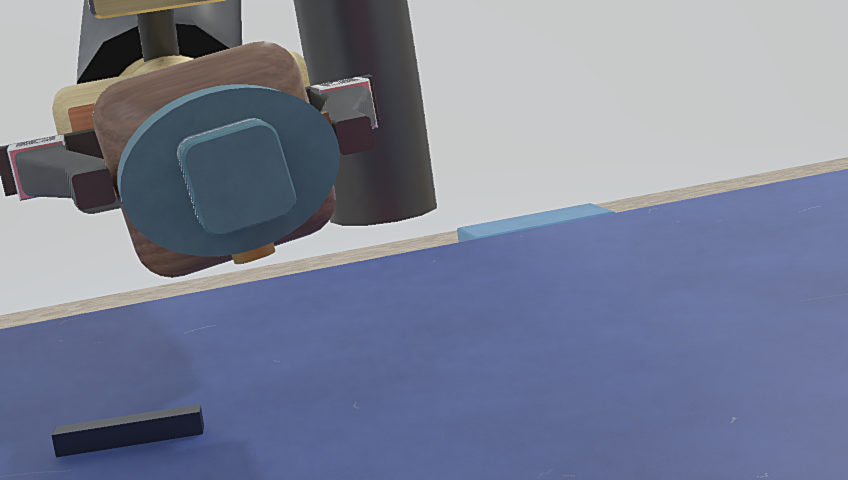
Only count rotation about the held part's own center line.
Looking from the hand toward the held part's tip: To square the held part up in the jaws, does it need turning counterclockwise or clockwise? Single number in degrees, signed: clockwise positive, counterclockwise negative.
-6
